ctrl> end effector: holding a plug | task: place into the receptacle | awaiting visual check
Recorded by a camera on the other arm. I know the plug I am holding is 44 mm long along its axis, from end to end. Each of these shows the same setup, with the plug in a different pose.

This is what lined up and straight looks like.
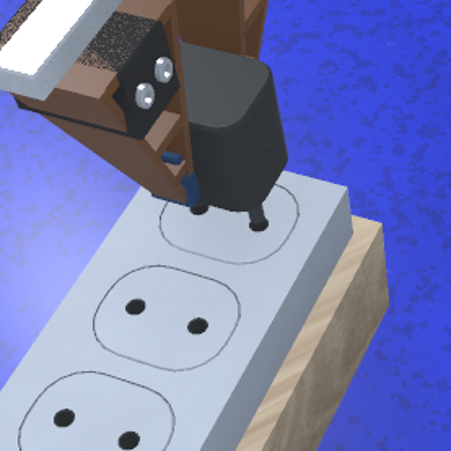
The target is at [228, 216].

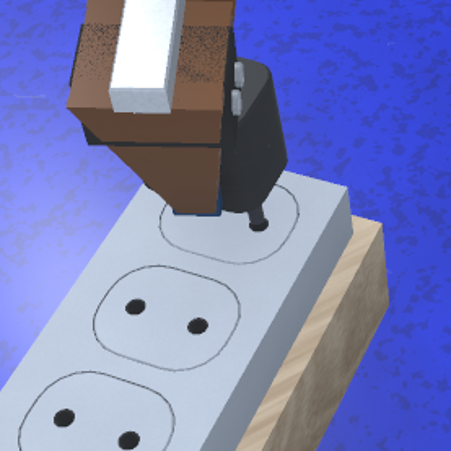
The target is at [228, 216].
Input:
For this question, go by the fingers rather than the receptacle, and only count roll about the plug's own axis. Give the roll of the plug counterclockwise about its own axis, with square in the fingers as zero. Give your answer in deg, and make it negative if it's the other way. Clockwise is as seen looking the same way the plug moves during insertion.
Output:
-22
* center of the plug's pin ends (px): [227, 211]

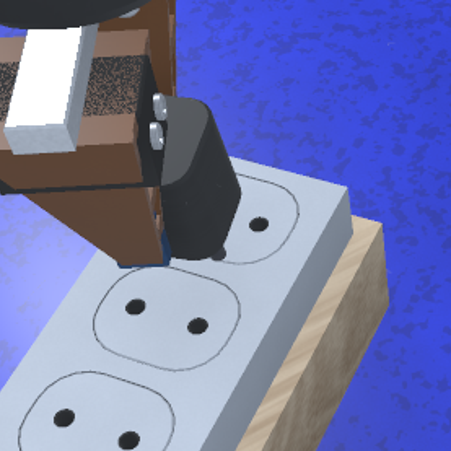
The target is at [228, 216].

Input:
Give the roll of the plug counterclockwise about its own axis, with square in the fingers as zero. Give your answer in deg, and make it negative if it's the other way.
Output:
-17
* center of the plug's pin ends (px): [185, 250]
